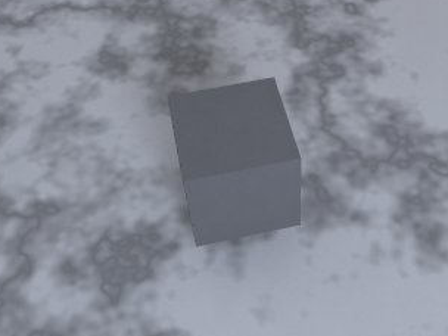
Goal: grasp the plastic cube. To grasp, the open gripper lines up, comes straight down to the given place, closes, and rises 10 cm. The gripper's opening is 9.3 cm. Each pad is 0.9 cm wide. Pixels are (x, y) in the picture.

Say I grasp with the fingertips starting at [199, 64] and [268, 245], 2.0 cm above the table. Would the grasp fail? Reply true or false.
false
